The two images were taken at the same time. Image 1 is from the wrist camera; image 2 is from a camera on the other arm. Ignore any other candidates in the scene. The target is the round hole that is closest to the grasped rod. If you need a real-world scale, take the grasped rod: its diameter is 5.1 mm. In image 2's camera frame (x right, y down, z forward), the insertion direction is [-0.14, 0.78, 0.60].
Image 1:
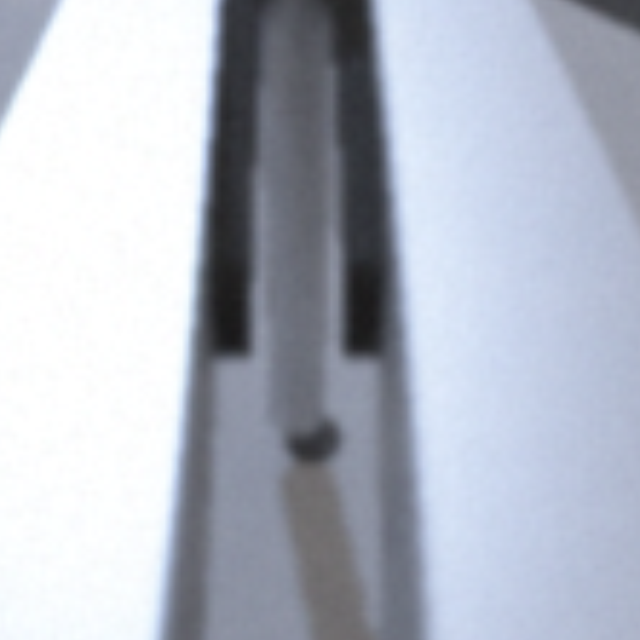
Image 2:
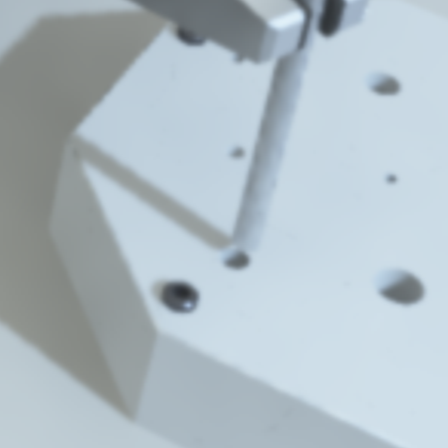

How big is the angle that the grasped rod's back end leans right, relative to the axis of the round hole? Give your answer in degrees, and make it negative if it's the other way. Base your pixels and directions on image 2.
-1
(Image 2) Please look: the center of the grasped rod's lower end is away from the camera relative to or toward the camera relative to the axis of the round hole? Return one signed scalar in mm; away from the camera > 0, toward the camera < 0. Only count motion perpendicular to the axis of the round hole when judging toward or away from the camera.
+0.8
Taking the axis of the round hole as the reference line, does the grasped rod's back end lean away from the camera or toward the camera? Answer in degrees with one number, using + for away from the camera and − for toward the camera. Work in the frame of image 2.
-2
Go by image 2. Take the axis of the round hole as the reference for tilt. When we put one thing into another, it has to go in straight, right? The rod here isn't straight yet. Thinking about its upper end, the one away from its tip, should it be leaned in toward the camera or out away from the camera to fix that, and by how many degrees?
Out away from the camera, 2 degrees.
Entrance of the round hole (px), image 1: x=312, y=439
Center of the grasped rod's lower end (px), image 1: x=296, y=412
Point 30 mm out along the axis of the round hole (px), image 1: x=302, y=216
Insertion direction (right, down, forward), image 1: [0.13, 0.77, 0.63]
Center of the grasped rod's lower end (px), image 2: x=245, y=242
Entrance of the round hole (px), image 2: x=234, y=257
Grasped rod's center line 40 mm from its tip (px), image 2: x=291, y=63
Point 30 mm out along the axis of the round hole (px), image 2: x=271, y=126
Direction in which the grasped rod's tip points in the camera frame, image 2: [-0.12, 0.77, 0.63]
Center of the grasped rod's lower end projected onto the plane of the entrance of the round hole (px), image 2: x=241, y=257
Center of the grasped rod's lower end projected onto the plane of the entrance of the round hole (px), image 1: x=297, y=435
